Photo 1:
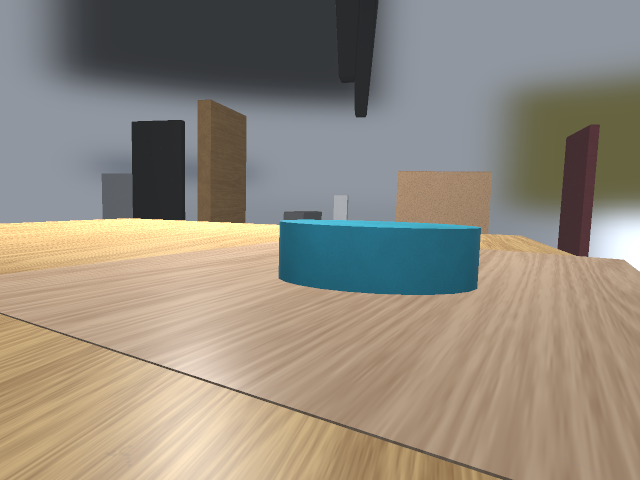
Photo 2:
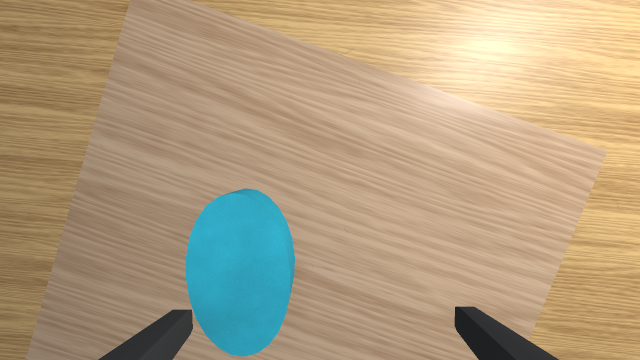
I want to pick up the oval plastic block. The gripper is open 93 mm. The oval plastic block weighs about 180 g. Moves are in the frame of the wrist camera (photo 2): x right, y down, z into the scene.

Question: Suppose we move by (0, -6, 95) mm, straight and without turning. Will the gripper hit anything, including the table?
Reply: Yes

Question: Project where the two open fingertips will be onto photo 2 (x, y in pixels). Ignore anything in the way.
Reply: (257, 240) and (386, 238)

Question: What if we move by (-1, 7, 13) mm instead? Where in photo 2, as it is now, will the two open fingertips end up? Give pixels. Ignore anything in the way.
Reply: (206, 319) and (436, 317)

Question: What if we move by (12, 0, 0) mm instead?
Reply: (225, 319) and (487, 316)
